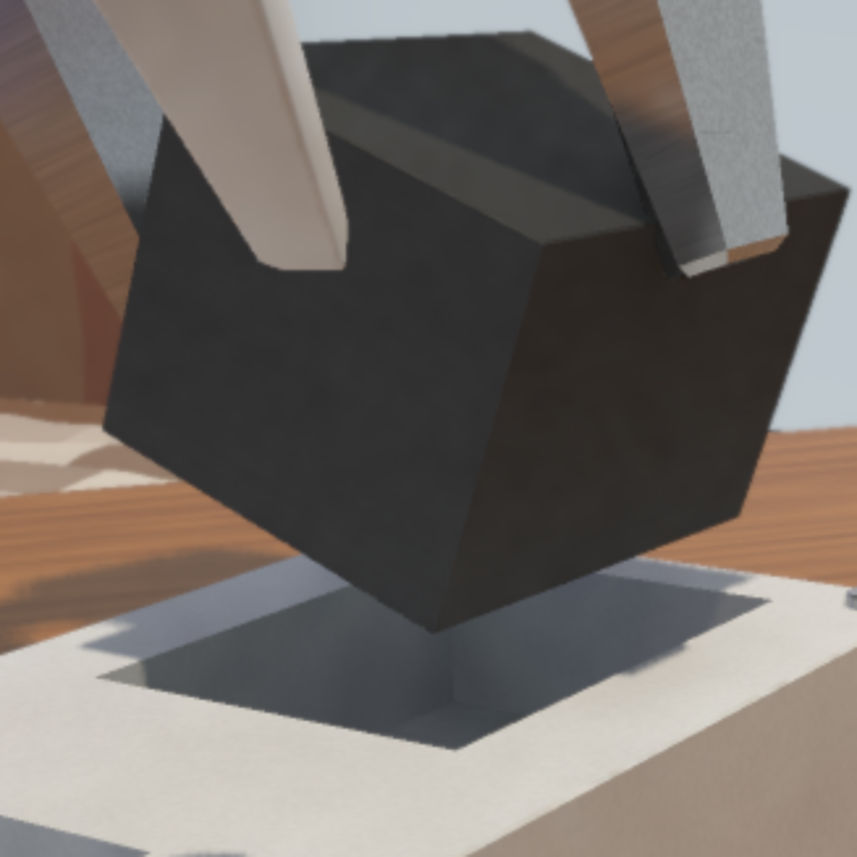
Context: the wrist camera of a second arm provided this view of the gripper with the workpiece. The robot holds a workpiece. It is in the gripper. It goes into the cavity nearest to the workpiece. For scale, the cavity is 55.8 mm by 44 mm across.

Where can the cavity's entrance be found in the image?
(450, 636)
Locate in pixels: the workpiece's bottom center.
(438, 478)
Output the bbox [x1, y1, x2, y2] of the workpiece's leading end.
[101, 353, 738, 636]
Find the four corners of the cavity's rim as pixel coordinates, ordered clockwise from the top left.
(93, 677), (446, 550), (774, 600), (455, 751)
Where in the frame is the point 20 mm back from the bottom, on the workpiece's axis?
(488, 298)
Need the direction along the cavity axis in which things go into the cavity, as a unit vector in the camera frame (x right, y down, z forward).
[0.01, 0.94, 0.33]
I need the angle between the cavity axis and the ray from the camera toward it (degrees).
74
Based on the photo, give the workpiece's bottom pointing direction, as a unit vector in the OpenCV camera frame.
[-0.30, 0.83, 0.47]
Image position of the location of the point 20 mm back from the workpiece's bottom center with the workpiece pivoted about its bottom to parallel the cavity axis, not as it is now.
(428, 281)
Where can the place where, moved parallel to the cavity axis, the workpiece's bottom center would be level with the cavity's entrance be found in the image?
(446, 620)
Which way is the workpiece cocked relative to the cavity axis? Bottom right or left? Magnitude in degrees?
17° left
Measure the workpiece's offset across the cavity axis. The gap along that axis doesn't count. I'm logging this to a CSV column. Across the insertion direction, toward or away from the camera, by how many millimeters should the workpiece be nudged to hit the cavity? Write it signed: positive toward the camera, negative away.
6.0
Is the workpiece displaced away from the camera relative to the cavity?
Yes
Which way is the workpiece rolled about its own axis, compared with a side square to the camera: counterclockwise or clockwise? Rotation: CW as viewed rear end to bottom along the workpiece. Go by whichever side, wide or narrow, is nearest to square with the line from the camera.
Clockwise
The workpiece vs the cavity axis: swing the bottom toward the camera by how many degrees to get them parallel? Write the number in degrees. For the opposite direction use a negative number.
+12
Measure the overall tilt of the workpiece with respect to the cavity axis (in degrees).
21
